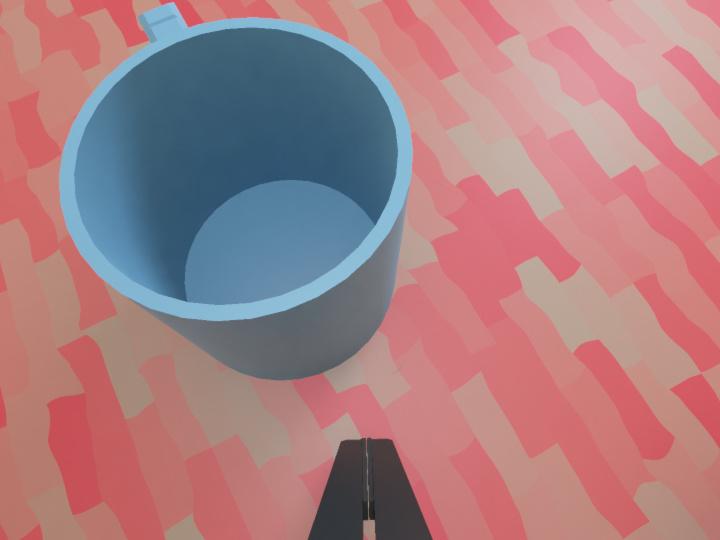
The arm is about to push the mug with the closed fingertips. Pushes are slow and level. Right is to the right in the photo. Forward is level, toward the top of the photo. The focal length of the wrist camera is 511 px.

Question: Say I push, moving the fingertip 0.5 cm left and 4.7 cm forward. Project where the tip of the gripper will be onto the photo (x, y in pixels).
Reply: [353, 311]

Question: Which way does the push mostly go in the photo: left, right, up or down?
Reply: up

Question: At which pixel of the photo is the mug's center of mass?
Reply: [264, 220]

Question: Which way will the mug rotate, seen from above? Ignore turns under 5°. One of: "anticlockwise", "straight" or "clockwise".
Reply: anticlockwise
